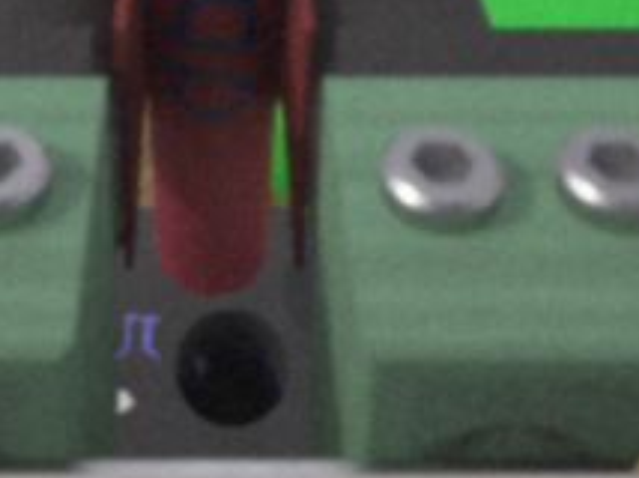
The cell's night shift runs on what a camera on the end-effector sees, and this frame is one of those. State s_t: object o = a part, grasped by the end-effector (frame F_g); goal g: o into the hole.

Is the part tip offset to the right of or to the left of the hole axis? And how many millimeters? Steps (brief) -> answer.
Tip at (212, 239), hole at (231, 366)
Gap along the axis ≈ 10.6 mm
Pushed straight in, it lands at (212, 292)
Its miss has a component of 20.7 px to the left
Scale that way ≈ 10.47 px/mm
Offset = 20.7 / 10.47 = 2.0 mm
=> left, 2.0 mm
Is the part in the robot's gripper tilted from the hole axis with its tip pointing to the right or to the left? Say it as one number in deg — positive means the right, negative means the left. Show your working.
Tip at (212, 239)
30 mm back along its center line: (213, 41)
If it were straight, that would be at (213, 41)
The difference has a component of 0.2 px to the left
At about 13.35 px/mm, that's 0.2 / 13.35 = 0.0 mm
Its back end leans asin(0.0 / 30) = 0° that way
=> 0
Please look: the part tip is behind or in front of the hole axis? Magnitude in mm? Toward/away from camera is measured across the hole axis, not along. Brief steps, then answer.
Tip at (212, 239), hole at (231, 366)
Gap along the axis ≈ 10.6 mm
Pushed straight in, it lands at (212, 292)
Its miss has a component of 72.5 px away from the viewer
Scale that way ≈ 10.61 px/mm
Offset = 72.5 / 10.61 = 6.8 mm
=> behind, 6.8 mm
